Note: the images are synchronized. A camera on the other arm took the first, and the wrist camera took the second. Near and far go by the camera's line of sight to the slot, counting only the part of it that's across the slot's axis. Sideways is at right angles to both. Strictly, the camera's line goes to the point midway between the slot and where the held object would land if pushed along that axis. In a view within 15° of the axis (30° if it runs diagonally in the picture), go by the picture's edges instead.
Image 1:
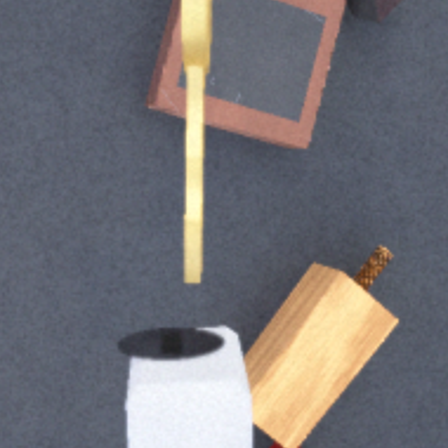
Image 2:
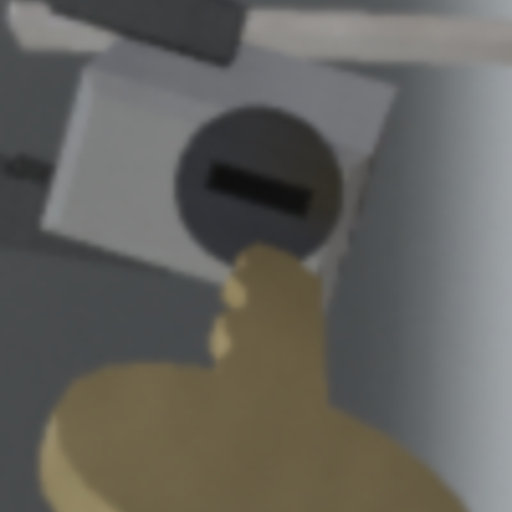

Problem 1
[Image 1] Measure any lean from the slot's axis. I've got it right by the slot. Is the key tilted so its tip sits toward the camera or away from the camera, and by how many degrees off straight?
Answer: Tip toward the camera, 8°
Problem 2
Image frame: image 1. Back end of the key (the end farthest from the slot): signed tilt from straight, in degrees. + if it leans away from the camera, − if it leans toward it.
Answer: 8°
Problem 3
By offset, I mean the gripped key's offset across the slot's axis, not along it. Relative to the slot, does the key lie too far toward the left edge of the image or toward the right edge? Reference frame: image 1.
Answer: It lies too far toward the right edge.
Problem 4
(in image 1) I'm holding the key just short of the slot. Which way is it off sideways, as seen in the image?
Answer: Right.
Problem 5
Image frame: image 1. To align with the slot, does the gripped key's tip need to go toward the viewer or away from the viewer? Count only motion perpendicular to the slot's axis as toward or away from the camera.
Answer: toward
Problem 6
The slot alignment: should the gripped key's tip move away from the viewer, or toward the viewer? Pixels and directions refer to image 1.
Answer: toward
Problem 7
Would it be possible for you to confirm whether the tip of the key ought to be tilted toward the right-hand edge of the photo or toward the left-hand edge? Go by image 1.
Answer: It ought to be tilted toward the right-hand edge.
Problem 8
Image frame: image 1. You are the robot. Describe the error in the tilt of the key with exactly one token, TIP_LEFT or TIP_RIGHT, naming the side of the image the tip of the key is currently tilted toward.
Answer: TIP_LEFT
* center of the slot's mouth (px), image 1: x=171, y=343
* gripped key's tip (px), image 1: x=192, y=281
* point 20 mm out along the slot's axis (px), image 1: x=165, y=191
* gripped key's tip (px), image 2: x=269, y=259
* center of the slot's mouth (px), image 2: x=258, y=189
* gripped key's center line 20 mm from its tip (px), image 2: x=266, y=361
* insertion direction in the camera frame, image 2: [0.10, -0.15, 0.98]
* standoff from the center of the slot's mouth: 7.4 mm
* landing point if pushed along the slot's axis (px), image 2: x=281, y=234
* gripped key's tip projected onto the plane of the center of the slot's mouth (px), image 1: x=194, y=336
